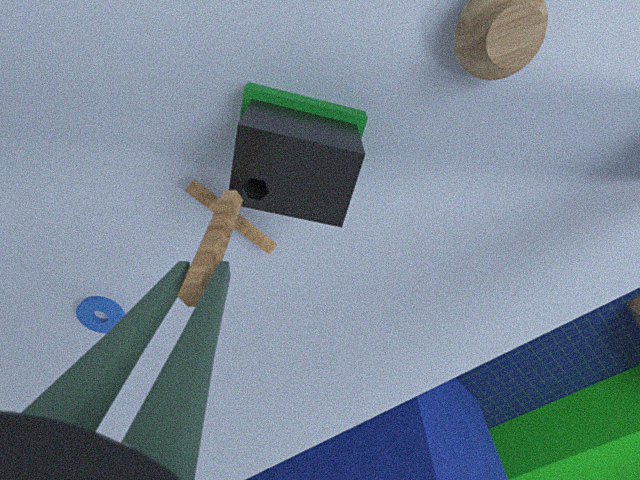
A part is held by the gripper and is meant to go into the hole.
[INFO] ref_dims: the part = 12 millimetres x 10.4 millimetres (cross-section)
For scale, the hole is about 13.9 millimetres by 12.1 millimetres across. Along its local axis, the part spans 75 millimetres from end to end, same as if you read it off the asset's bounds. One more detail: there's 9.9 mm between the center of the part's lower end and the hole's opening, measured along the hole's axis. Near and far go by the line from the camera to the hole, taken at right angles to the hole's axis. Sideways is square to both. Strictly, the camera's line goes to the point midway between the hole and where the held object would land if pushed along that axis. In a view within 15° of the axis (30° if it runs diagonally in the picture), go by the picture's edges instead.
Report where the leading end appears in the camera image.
[231, 199]

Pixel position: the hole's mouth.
[255, 189]

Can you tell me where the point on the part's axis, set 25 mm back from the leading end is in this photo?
[221, 224]

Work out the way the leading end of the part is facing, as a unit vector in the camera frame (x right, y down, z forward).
[-0.01, -0.54, 0.84]

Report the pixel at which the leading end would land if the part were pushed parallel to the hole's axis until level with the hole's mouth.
[234, 191]

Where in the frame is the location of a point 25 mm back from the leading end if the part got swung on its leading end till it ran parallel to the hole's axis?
[221, 224]

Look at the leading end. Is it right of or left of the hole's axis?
left

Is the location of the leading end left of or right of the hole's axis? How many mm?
10 mm left

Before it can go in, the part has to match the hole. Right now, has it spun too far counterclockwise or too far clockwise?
counterclockwise

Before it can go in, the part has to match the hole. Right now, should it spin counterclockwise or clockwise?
clockwise

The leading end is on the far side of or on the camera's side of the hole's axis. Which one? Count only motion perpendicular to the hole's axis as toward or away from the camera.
far side
